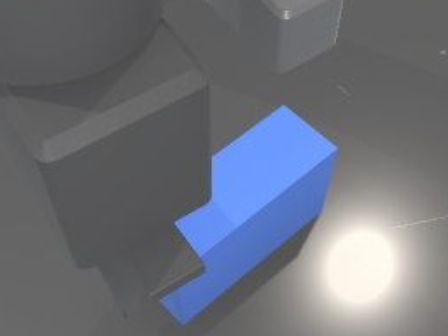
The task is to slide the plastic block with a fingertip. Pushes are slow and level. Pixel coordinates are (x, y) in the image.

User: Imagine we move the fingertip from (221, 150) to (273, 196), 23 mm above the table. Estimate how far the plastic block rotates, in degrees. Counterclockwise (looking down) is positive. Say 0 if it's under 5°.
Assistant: -31
